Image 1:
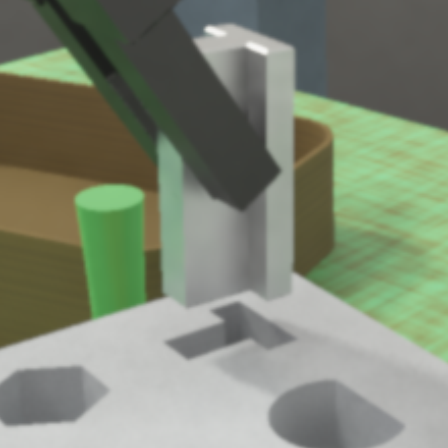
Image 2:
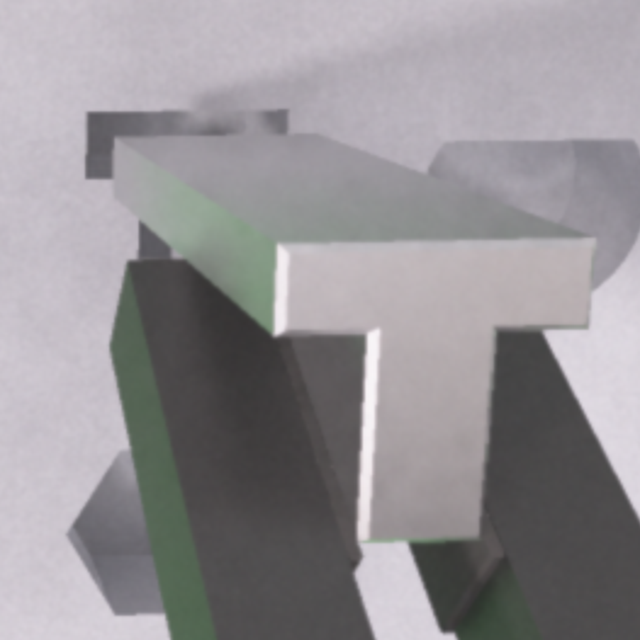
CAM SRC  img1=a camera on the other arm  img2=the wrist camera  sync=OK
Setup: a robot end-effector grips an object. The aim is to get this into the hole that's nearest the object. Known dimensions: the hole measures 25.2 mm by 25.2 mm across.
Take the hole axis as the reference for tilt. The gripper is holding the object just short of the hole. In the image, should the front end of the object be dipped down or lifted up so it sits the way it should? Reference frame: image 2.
up

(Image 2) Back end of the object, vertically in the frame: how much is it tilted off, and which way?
2°, up
